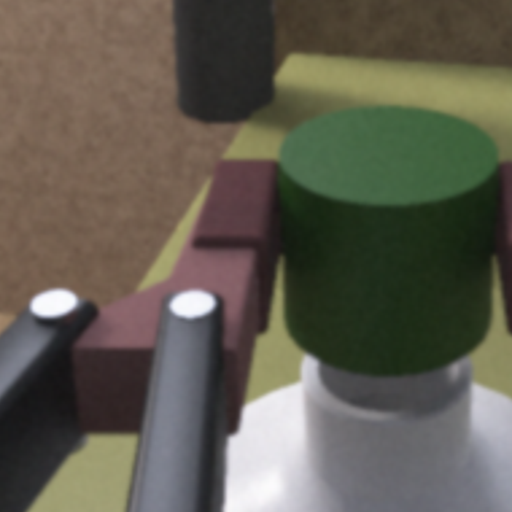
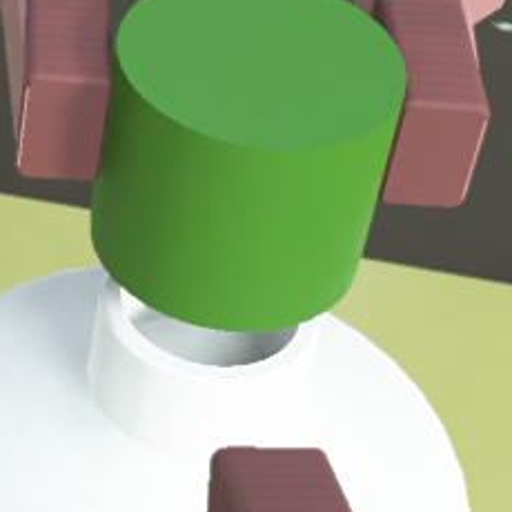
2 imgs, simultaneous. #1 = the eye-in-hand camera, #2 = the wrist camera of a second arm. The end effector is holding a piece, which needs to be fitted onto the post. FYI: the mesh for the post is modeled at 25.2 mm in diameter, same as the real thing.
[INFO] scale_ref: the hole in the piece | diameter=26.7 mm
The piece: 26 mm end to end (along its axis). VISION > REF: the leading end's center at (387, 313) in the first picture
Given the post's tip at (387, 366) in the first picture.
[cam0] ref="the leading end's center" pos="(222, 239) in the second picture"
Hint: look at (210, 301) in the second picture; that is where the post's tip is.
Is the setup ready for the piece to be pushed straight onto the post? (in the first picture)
Yes. It's lined up and straight, so slide it straight on.
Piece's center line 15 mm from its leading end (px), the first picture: (388, 221)
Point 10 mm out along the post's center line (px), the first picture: (387, 307)
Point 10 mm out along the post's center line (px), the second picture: (223, 237)
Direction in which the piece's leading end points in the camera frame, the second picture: [-0.03, 0.76, 0.65]
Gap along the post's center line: 0.0094 m
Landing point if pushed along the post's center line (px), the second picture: (210, 299)
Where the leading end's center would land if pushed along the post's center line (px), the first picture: (387, 368)
